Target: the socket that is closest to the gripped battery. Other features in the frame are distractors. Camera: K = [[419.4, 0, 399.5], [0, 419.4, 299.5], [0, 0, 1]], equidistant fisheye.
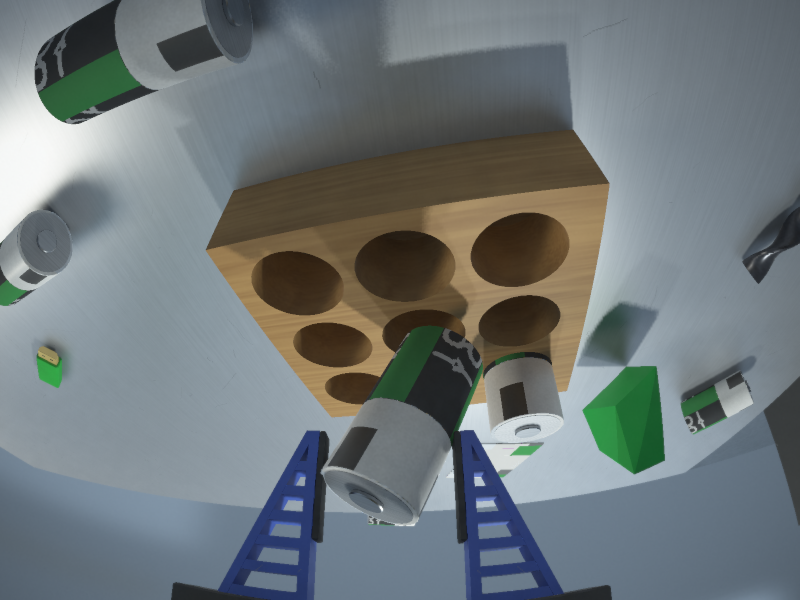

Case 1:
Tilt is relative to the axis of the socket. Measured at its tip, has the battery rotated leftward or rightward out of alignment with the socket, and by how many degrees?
Rightward, 23°

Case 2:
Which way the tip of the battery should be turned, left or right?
It should be turned to the left.

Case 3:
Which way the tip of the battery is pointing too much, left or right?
It points too much to the right.

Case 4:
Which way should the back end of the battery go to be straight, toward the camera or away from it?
Away from the camera, by 12°.

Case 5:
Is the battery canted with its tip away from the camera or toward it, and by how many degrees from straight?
Tip away from the camera, 12°

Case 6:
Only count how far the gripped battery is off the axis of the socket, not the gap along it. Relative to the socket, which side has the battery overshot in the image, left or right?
Right

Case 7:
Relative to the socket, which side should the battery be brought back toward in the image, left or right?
Left

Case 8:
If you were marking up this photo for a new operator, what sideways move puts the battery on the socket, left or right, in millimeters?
Left, 5.3 mm
